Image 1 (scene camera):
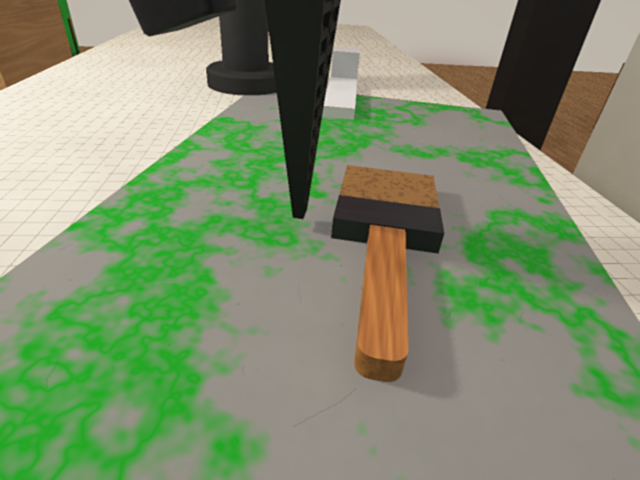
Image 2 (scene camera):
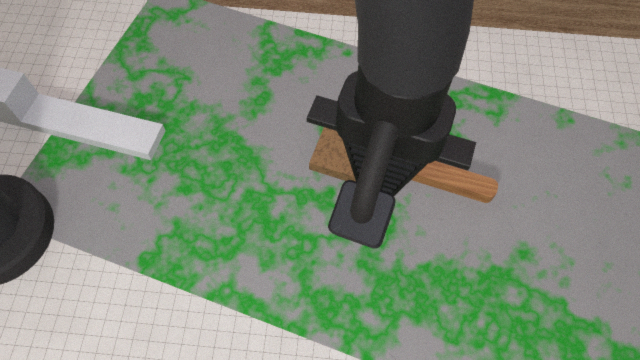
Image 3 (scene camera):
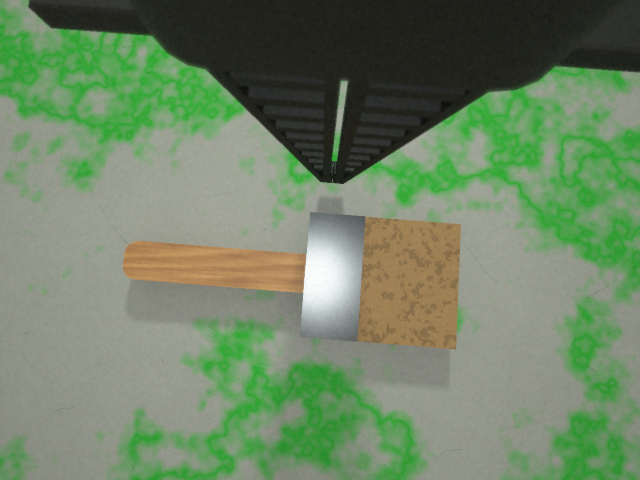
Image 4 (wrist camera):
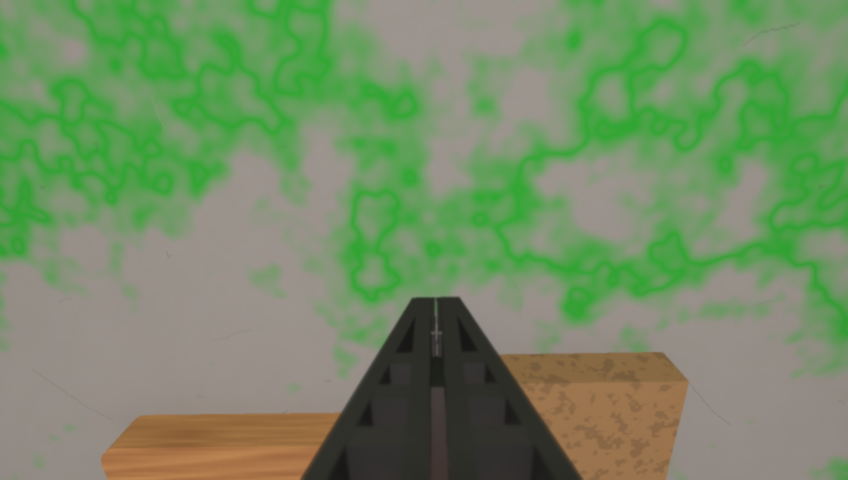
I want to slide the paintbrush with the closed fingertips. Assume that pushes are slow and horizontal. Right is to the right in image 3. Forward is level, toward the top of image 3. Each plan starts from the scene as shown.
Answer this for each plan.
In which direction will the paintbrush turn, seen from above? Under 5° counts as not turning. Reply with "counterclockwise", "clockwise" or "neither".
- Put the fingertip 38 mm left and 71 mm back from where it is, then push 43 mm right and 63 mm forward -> clockwise
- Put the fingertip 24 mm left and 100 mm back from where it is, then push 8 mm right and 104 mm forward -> clockwise
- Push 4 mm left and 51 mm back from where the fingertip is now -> neither
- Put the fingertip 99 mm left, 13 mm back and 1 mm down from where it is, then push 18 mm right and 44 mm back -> counterclockwise
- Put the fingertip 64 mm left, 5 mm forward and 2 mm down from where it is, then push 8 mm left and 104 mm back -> counterclockwise
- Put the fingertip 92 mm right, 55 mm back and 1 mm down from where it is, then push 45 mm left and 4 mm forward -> neither
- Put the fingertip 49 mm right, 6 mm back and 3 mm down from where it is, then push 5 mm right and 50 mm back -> clockwise
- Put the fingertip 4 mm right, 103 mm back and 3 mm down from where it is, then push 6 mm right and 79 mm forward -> counterclockwise
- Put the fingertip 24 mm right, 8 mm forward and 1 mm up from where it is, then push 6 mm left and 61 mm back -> clockwise
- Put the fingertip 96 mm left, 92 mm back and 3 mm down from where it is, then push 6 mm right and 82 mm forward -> clockwise
